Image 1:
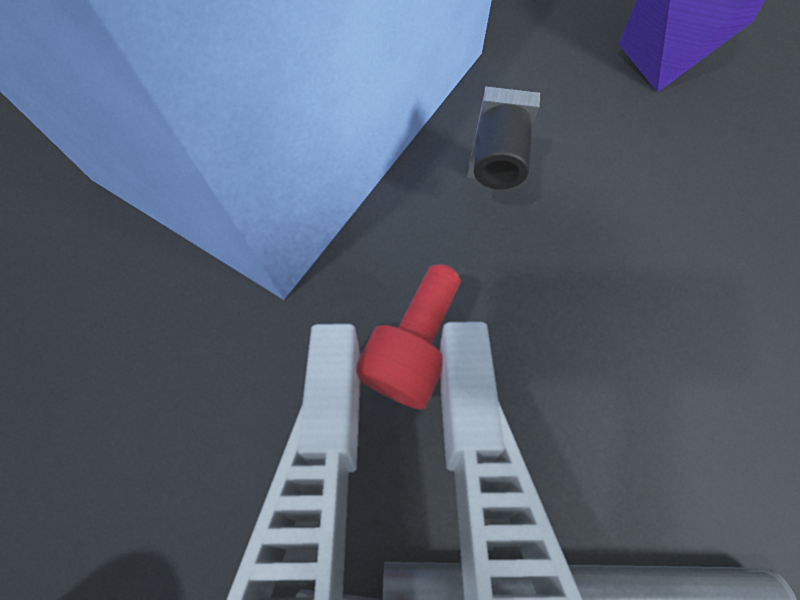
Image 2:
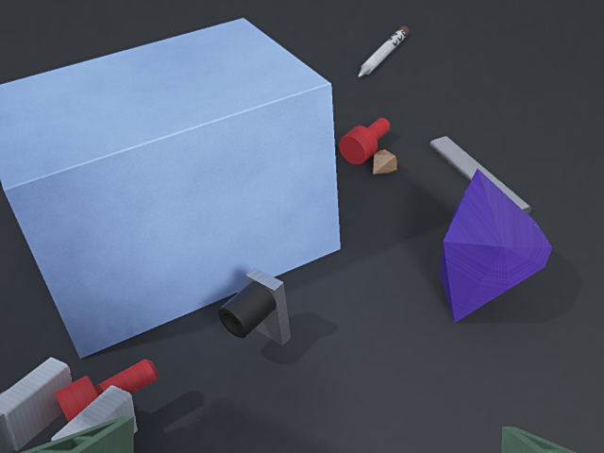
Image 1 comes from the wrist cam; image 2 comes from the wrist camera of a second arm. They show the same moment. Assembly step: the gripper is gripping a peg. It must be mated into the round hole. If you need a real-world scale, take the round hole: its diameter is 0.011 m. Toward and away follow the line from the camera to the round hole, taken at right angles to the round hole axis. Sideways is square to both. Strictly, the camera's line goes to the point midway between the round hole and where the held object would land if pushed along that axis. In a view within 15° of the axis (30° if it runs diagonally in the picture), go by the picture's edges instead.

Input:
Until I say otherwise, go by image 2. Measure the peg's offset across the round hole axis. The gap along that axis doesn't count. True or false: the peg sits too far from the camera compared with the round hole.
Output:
True
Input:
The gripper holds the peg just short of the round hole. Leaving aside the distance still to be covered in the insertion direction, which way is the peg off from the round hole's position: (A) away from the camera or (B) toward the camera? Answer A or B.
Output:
A
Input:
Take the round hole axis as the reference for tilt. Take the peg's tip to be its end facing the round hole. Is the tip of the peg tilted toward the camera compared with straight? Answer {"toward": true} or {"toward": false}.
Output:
{"toward": true}
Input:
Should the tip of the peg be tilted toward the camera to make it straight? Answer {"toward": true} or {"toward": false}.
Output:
{"toward": false}
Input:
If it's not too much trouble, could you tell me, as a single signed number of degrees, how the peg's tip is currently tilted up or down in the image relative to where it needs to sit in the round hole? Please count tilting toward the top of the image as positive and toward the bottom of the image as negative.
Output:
-12°
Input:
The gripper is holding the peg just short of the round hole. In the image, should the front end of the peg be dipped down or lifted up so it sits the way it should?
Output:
up
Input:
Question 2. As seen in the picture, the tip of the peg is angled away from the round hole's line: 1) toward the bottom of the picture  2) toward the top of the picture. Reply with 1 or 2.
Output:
1
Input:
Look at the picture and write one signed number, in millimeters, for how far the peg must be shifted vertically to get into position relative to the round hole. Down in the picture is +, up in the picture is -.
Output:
+7.4 mm
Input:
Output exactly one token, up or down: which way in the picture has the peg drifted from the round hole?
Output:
up
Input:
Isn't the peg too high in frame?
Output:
Yes
